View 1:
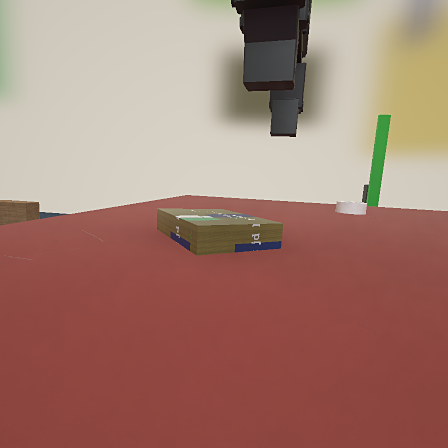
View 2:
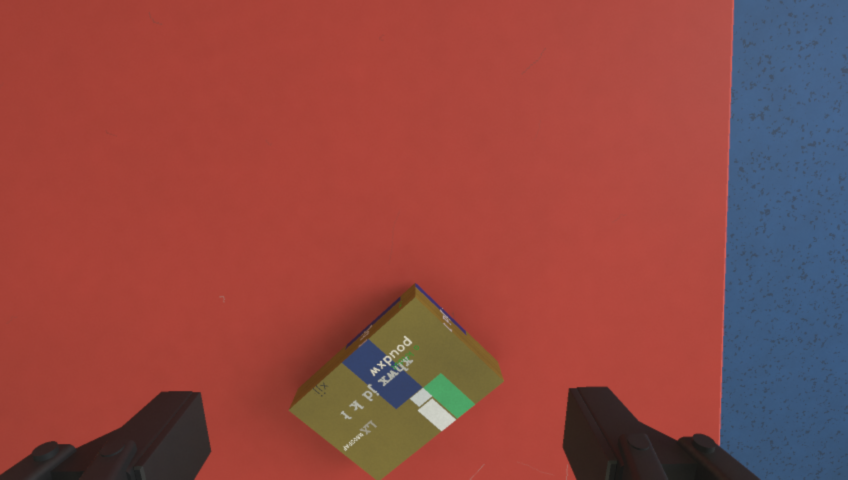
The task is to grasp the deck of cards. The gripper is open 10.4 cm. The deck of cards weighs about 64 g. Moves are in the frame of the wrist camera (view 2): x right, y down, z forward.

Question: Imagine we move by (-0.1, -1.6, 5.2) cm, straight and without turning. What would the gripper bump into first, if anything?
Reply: Nothing

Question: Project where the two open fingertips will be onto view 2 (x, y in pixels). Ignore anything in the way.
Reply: (269, 330) and (522, 327)

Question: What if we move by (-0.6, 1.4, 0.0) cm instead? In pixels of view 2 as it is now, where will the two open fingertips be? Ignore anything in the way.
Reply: (185, 468) and (543, 463)

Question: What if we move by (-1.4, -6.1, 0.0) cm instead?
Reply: (158, 211) and (517, 209)

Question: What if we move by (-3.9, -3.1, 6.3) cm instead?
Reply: (191, 289) and (429, 287)

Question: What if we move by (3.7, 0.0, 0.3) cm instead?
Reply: (337, 416) and (684, 412)

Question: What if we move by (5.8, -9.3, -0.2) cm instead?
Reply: (408, 98) and (769, 97)

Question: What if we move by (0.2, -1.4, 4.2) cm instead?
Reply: (266, 339) and (534, 336)
